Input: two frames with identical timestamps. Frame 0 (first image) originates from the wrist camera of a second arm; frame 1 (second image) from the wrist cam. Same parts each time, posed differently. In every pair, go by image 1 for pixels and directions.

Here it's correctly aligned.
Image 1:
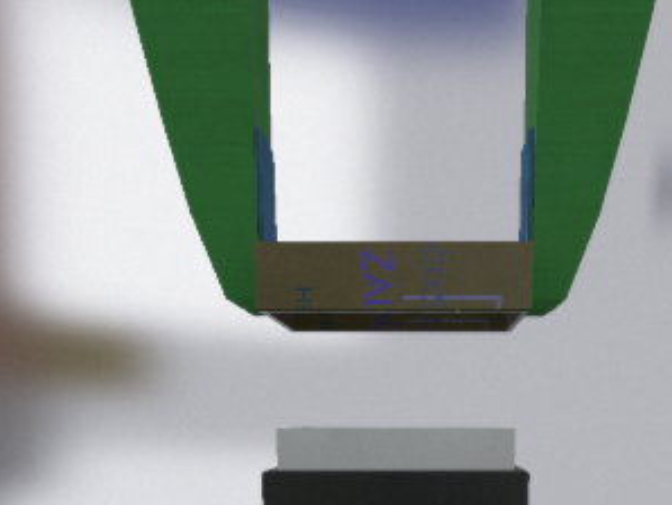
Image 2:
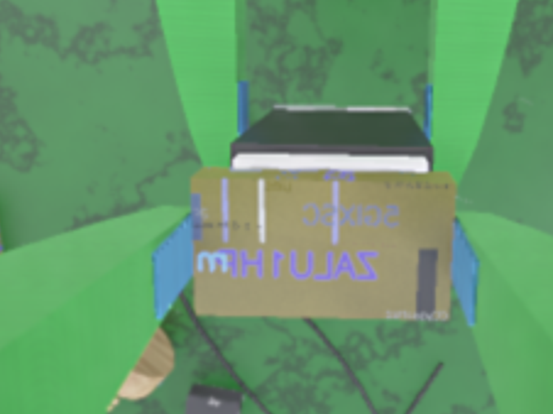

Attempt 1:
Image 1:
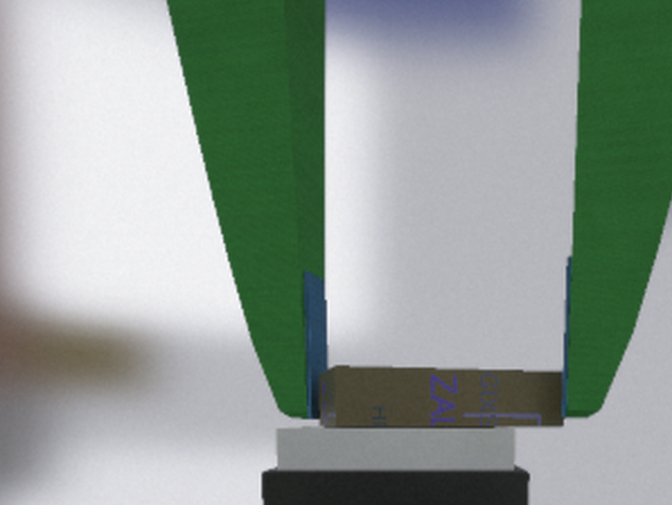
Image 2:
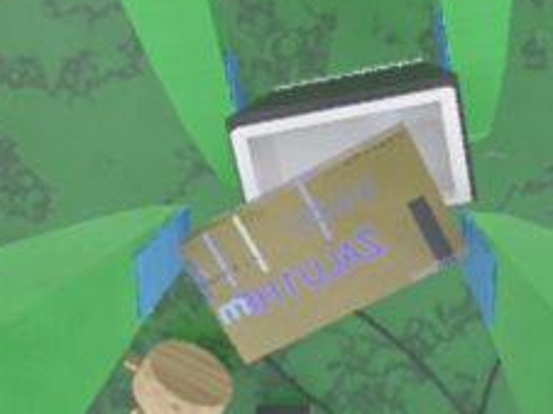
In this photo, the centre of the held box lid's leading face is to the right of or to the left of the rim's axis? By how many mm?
9 mm right

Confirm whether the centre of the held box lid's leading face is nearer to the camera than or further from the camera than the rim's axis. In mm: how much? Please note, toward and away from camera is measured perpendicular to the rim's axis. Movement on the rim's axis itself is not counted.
14 mm further

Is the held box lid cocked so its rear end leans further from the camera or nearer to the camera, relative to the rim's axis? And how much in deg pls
0°

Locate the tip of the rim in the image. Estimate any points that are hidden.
[398, 427]

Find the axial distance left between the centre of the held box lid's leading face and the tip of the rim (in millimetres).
0

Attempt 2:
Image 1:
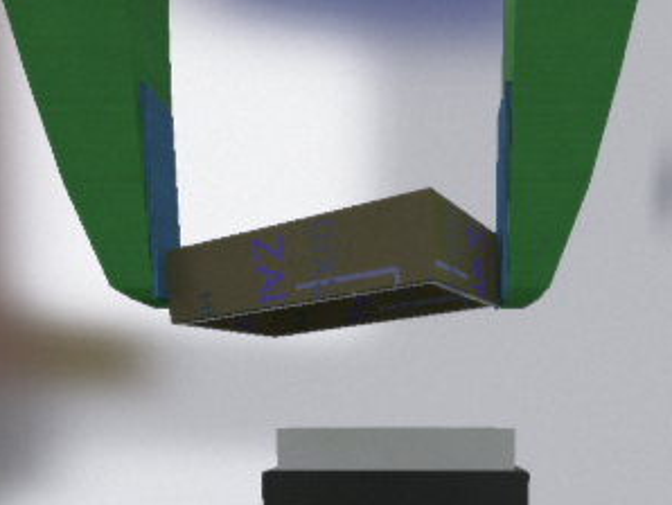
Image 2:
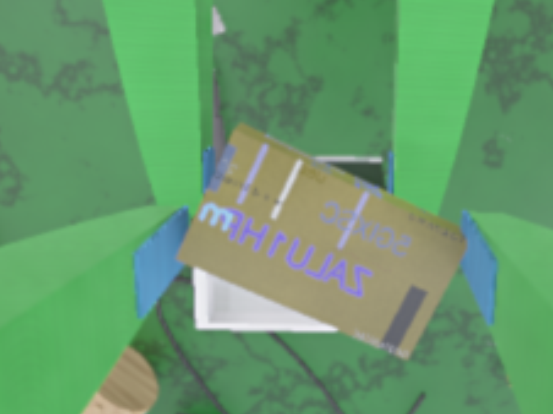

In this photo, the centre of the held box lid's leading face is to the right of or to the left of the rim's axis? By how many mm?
12 mm left

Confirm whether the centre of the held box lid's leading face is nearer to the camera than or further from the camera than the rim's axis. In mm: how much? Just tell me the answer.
20 mm nearer

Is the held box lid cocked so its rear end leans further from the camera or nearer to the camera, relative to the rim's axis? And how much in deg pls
0°

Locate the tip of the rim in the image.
[398, 427]

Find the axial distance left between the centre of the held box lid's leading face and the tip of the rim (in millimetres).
21

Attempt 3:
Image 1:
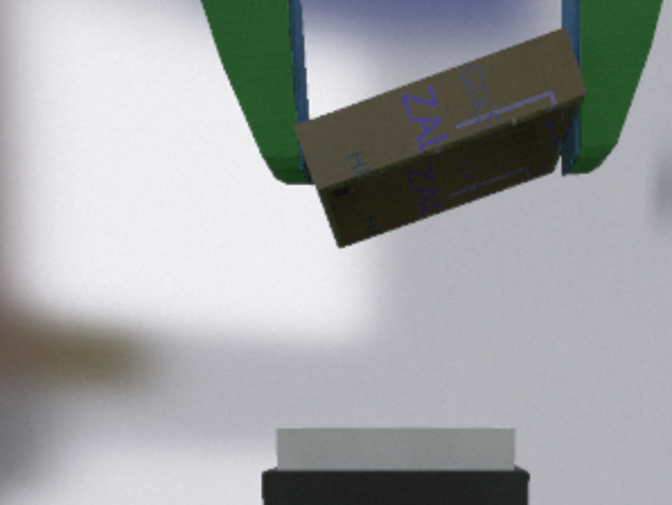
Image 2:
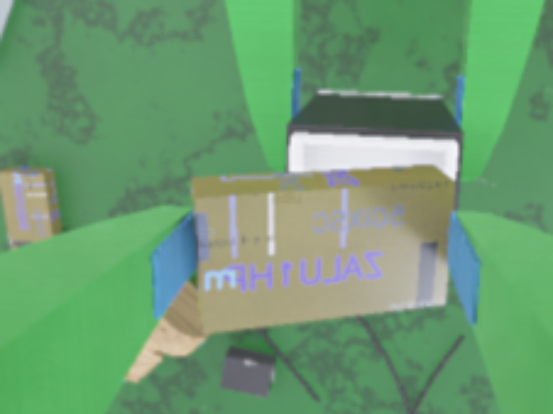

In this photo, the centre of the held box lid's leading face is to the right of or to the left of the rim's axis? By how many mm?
11 mm right

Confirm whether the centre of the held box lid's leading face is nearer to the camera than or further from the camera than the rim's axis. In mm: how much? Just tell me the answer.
0 mm

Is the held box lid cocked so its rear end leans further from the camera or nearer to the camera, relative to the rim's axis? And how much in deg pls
5° further

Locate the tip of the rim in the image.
[398, 427]

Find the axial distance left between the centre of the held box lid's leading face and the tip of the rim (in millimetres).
52

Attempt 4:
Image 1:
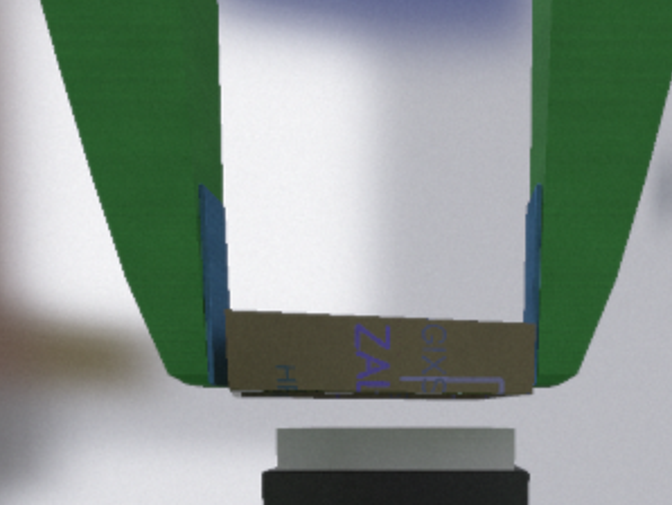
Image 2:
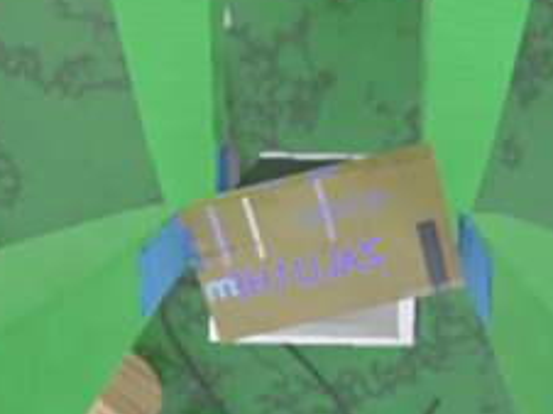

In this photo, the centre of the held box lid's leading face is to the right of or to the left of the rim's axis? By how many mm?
5 mm left

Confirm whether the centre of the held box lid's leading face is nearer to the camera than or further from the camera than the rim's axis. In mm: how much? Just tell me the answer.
17 mm nearer

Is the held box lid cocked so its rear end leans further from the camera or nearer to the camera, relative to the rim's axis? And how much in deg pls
0°

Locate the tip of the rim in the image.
[398, 427]

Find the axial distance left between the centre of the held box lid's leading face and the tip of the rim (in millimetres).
6
